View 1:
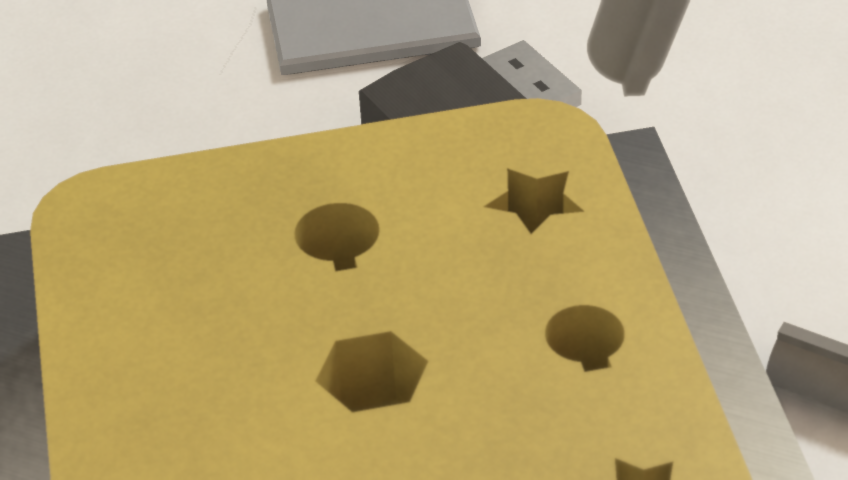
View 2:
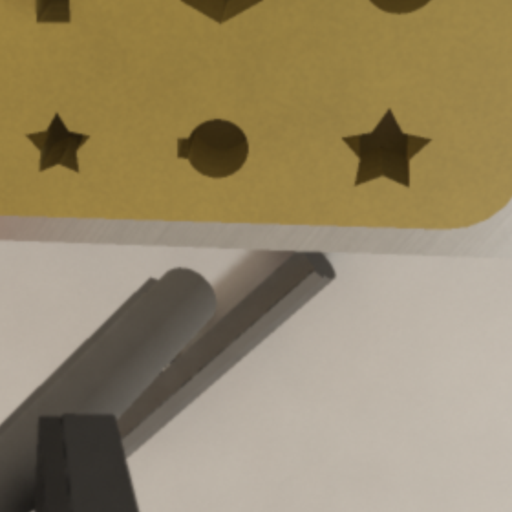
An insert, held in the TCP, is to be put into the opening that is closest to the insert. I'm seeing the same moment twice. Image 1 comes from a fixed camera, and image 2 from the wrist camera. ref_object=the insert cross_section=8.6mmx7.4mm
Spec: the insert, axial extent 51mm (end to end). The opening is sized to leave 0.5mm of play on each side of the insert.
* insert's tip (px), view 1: [626, 50]
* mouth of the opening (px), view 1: [584, 333]
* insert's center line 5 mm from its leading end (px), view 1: [637, 21]
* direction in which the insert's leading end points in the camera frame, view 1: [-0.11, 0.45, 0.89]
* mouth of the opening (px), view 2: [217, 148]
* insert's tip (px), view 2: [187, 296]
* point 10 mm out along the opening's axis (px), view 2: [210, 177]
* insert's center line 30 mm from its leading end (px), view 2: [49, 438]
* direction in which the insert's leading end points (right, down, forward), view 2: [0.56, -0.55, 0.63]
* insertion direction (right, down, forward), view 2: [0.23, -0.54, 0.81]
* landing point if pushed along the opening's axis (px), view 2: [215, 172]
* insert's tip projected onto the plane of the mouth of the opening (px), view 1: [616, 329]
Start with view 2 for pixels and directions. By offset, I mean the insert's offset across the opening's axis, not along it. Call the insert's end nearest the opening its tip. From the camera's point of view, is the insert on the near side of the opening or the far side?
The far side.
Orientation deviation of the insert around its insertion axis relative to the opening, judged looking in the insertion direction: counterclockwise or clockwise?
clockwise
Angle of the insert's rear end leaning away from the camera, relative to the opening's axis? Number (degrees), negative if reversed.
9
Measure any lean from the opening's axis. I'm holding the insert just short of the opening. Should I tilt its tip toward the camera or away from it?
Away from the camera.
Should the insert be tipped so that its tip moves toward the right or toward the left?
Its tip should move toward the left.
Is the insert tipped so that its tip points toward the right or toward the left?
Its tip points toward the right.
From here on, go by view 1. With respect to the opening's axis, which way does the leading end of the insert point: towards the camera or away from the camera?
away
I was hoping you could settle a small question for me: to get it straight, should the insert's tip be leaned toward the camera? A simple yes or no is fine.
Yes
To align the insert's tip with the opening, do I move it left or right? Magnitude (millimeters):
left, 3.3 mm
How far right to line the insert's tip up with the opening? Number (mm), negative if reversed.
-3.3
